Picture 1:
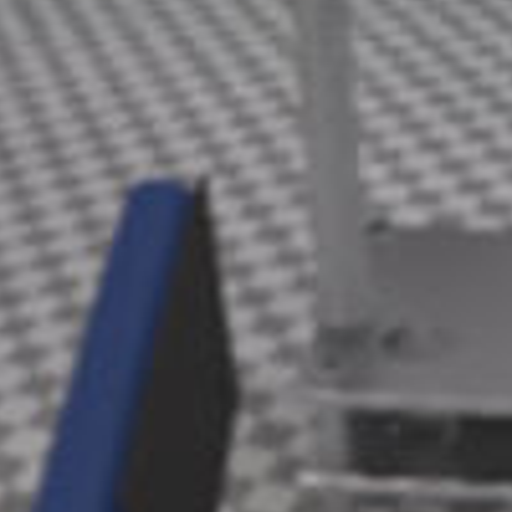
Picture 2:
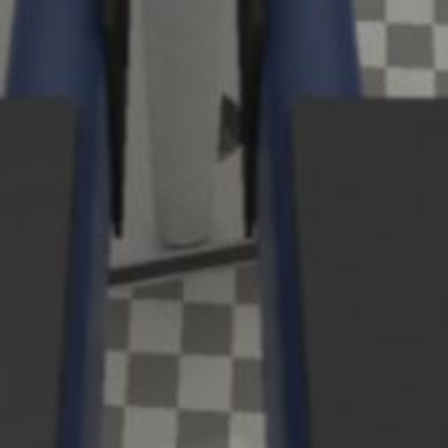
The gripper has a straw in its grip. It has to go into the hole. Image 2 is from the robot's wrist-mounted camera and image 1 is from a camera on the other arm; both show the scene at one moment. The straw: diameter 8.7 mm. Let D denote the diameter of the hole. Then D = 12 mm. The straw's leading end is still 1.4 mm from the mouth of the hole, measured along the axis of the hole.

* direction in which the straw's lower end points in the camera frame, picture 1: [0.01, 0.84, 0.54]
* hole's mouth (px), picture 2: (205, 126)
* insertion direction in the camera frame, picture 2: [0.00, 0.44, 0.90]
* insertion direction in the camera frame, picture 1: [0.01, 0.84, 0.54]
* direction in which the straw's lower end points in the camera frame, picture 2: [0.00, 0.44, 0.90]
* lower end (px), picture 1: (345, 313)
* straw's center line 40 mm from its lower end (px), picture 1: (326, 88)
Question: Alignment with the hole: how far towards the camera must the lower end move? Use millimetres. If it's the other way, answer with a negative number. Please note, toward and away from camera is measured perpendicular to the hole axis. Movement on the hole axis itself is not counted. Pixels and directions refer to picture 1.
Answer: 8.6
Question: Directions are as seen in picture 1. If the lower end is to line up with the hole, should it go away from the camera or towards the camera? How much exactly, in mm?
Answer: towards, 8.6 mm
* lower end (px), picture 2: (183, 215)
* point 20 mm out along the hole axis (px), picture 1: (413, 233)
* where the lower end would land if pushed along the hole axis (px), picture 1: (345, 320)
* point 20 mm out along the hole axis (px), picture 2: (207, 84)
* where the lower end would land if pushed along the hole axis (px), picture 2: (183, 218)
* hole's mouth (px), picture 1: (419, 343)
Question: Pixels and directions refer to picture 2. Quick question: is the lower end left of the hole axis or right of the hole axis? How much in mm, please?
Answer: left, 3.0 mm
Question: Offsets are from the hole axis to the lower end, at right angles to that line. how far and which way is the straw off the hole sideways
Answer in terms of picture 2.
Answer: 3.0 mm left
